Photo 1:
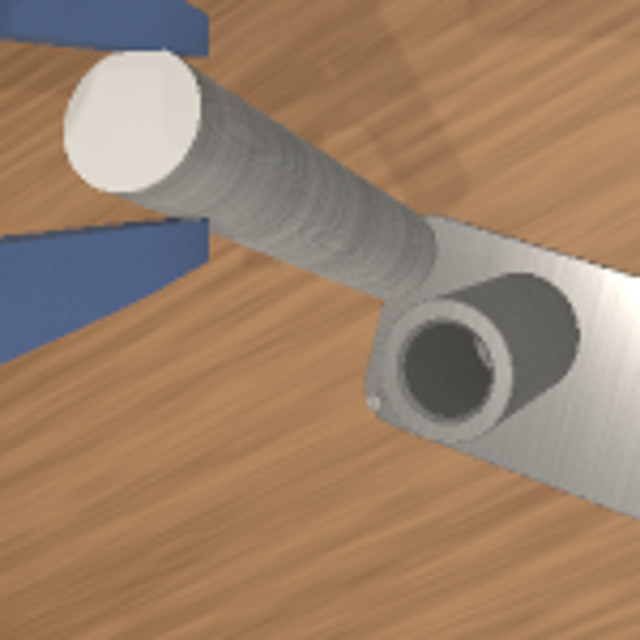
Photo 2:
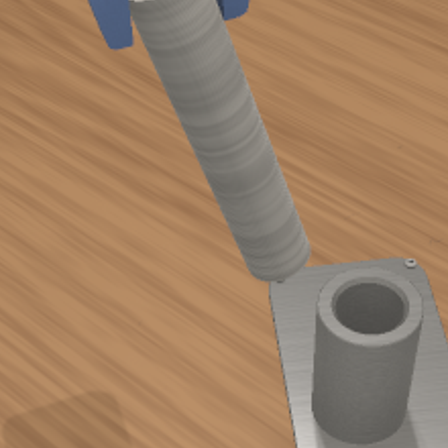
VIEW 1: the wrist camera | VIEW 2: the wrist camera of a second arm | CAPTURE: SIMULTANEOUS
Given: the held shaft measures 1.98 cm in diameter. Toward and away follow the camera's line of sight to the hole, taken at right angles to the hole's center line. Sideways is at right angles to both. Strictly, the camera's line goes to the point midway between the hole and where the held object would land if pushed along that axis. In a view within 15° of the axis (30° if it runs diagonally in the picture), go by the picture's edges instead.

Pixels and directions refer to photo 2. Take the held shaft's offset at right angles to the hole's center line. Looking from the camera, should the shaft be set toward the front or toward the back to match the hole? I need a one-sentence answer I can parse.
It should be set toward the back.
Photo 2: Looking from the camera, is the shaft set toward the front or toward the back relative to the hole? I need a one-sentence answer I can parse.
It is set toward the front.
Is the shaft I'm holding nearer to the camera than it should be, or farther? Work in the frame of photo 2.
It's nearer than it should be.
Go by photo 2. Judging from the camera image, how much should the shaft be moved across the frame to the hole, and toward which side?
29 mm toward the right
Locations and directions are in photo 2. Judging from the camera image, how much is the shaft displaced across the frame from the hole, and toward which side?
29 mm toward the left
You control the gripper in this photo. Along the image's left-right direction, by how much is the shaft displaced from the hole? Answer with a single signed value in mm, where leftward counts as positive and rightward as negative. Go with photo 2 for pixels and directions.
+29 mm
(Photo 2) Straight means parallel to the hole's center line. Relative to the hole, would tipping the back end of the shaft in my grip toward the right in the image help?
Yes
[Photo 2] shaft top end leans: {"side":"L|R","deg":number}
{"side":"L","deg":16}
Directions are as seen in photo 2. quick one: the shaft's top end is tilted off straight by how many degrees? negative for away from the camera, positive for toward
+3°
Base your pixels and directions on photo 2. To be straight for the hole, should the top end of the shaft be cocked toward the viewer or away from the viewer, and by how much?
Away from the viewer, 3°
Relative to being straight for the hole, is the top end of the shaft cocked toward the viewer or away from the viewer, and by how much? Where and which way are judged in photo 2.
Toward the viewer, 3°
